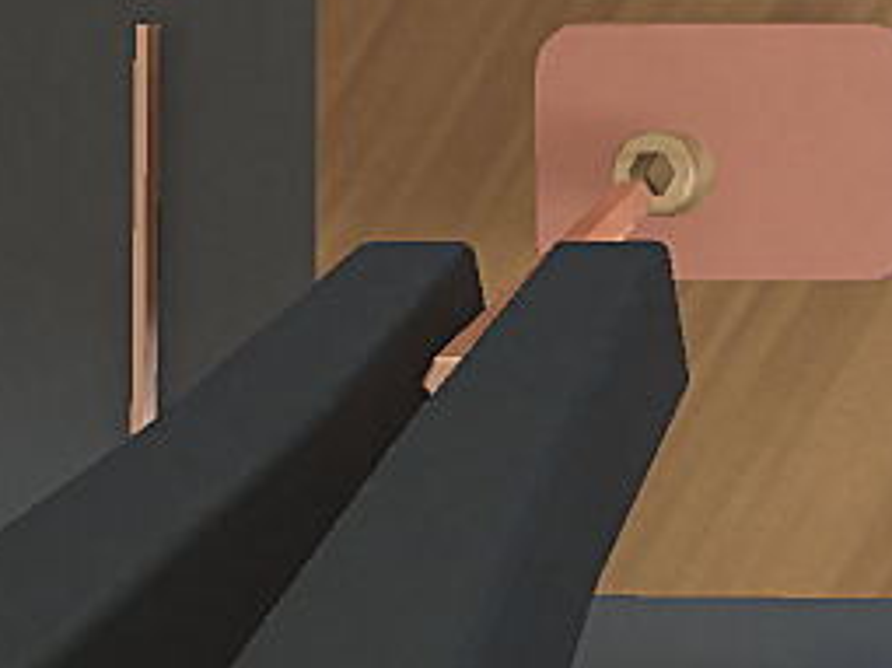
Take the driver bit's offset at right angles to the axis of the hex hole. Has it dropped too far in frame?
Yes

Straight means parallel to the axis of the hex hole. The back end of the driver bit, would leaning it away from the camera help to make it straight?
Yes

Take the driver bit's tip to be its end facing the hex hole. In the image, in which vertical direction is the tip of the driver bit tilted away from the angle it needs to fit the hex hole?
Up

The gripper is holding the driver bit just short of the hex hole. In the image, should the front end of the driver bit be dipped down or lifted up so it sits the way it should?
down

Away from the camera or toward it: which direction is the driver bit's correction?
Toward the camera.
